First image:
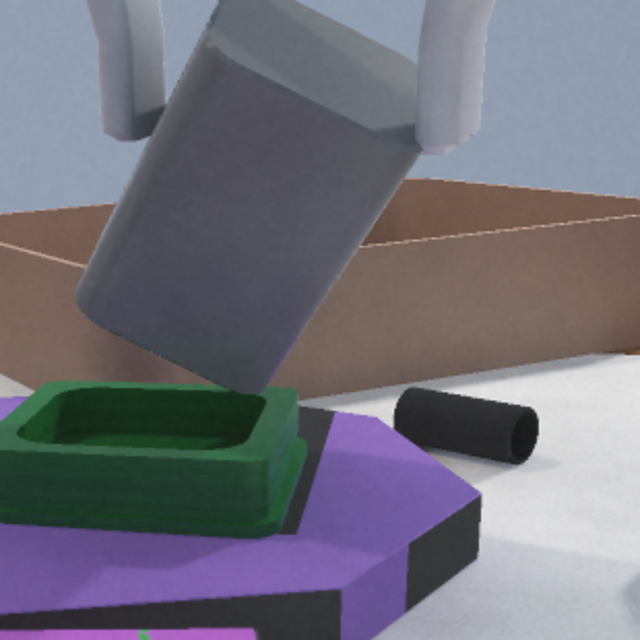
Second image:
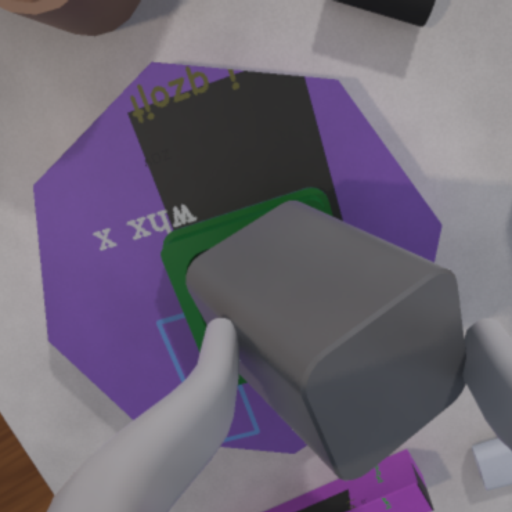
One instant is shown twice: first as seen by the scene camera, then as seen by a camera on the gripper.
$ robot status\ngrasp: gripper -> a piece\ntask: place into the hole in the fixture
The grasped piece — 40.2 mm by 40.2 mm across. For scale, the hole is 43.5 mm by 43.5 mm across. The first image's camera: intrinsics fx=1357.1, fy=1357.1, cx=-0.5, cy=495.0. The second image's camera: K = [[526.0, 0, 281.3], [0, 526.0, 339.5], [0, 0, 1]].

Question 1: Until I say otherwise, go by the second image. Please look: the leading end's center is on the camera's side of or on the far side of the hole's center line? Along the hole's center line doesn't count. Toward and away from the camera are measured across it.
camera's side
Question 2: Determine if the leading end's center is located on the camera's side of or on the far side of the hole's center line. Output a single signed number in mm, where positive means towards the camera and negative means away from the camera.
11.4
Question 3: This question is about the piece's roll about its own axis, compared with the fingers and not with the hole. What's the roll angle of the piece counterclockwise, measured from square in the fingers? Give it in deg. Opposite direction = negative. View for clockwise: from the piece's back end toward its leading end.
21
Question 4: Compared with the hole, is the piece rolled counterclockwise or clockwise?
counterclockwise
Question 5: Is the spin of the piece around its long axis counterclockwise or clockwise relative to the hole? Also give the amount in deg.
6 degrees counterclockwise
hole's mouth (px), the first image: (145, 416)
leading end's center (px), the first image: (181, 306)
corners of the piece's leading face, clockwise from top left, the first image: (112, 218), (279, 301), (257, 404), (70, 312)
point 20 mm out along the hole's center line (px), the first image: (143, 313)
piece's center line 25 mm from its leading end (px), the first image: (240, 202)
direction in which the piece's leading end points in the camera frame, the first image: [-0.35, 0.67, 0.65]
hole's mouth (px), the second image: (263, 301)
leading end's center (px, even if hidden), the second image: (265, 287)
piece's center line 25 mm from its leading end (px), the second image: (315, 323)
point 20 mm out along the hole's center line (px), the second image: (259, 324)
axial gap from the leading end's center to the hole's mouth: 19.6 mm
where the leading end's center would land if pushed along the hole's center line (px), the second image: (269, 268)
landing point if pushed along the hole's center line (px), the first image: (181, 404)
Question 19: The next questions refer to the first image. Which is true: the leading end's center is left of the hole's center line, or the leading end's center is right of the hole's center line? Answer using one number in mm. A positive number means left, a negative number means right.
-7.1
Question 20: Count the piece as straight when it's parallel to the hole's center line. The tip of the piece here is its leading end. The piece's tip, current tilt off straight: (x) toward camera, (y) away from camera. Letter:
y
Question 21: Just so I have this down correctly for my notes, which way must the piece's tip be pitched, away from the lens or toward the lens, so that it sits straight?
Toward
